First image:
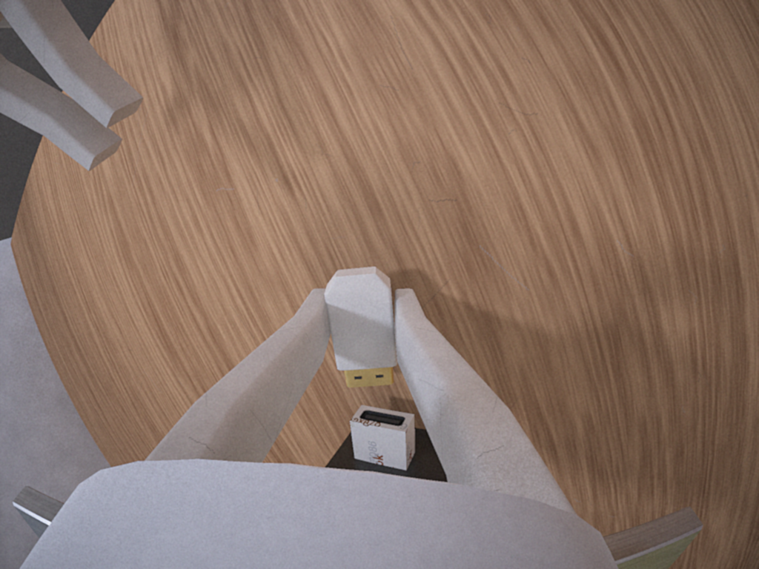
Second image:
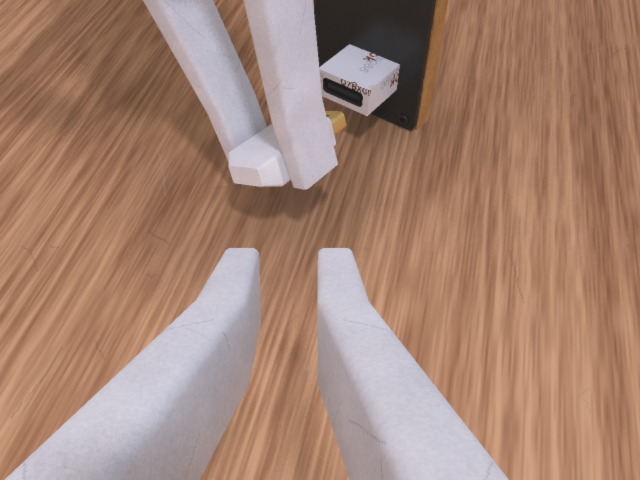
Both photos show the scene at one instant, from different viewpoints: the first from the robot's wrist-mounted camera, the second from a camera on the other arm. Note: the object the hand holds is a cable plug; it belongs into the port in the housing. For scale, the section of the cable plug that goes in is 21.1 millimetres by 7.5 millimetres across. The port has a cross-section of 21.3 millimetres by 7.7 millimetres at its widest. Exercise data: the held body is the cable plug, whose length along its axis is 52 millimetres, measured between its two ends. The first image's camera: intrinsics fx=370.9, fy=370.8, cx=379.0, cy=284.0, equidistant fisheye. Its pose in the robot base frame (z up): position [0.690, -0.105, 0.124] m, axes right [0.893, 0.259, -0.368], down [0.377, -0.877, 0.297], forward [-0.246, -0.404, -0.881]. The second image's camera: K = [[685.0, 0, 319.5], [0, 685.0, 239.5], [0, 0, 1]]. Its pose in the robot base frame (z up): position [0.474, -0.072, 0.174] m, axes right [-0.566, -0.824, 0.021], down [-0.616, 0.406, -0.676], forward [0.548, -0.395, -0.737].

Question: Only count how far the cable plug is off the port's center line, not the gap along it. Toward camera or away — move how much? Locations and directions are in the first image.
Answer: 2 mm toward the camera.

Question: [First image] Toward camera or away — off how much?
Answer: 2 mm away from the camera.

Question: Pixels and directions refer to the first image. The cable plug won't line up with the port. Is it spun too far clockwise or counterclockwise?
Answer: It's spun 22° too far counterclockwise.

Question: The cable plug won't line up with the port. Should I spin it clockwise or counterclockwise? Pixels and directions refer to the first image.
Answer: Spin it 22° clockwise.

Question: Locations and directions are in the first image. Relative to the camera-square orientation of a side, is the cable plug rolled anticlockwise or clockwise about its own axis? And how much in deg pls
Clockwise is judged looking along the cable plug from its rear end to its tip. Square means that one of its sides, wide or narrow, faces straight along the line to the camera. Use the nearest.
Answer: clockwise, 5 degrees

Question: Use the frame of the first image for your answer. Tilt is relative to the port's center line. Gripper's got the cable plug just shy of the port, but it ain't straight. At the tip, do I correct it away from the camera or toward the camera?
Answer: Toward

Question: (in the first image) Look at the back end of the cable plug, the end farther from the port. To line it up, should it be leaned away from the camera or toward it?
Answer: Away
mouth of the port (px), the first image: (382, 417)
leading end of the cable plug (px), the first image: (370, 381)
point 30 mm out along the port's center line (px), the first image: (378, 363)
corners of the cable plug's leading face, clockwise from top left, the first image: (347, 378), (393, 374), (394, 384), (346, 388)
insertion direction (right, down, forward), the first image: [0.06, 0.95, 0.30]
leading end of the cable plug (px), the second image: (325, 118)
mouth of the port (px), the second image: (342, 92)
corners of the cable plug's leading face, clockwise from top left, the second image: (304, 109), (343, 111), (347, 127), (308, 125)
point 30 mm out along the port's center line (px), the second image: (301, 126)
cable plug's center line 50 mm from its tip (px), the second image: (249, 173)
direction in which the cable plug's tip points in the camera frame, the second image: [0.58, -0.52, 0.62]
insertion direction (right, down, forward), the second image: [0.58, -0.59, 0.56]
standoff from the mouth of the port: 19 mm
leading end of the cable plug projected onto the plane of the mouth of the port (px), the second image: (351, 96)
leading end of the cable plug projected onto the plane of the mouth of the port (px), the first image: (373, 415)

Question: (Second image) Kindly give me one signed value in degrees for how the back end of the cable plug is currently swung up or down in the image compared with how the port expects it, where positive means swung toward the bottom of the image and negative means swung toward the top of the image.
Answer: -3°

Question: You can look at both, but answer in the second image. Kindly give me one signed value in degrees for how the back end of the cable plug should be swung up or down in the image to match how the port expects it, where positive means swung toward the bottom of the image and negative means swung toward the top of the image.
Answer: +3°
